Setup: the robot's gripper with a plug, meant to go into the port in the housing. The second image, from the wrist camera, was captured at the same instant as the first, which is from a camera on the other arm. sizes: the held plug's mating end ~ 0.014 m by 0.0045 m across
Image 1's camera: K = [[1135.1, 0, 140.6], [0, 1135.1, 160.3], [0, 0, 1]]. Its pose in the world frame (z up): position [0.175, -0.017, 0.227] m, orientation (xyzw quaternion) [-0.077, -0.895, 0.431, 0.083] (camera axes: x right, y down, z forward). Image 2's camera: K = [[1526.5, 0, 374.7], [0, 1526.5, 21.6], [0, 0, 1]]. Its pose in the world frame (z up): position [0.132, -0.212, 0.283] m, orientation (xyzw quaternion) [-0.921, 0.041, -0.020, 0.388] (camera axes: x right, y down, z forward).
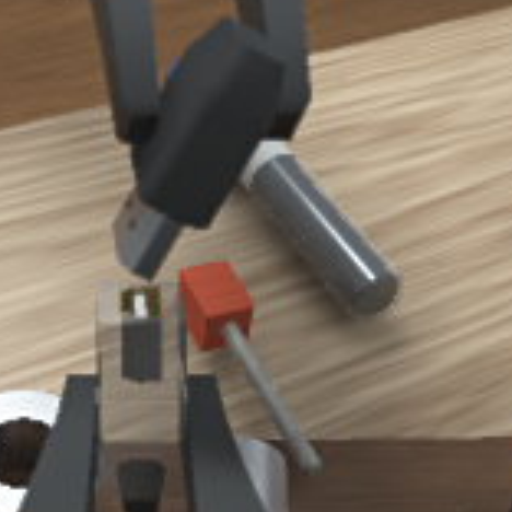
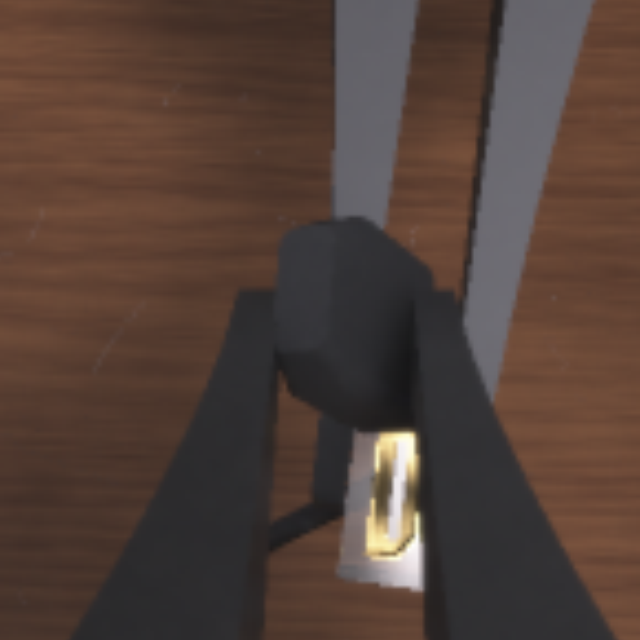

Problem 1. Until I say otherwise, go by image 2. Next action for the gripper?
Tilt the plug's tail end 27.2° right and 13.2° down in the image, pivoting on its tip. Twist it 7.0° clockwise, as seen from its tail end. Shift the plug 3 mm left and 13 mm down in the image. Then guide it straight in.
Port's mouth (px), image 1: (140, 301)
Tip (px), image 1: (129, 249)
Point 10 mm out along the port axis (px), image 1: (139, 229)
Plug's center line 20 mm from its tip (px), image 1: (210, 112)
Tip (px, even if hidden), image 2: (429, 371)
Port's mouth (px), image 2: (398, 490)
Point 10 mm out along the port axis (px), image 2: (401, 493)
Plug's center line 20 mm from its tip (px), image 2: (349, 318)
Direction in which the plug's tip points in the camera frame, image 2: [0.44, 0.45, 0.78]
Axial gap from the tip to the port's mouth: 10 mm
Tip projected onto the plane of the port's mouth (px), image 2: (424, 375)
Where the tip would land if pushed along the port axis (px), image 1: (130, 330)
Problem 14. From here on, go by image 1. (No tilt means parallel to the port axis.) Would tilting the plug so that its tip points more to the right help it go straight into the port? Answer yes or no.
yes
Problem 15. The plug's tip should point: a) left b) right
b
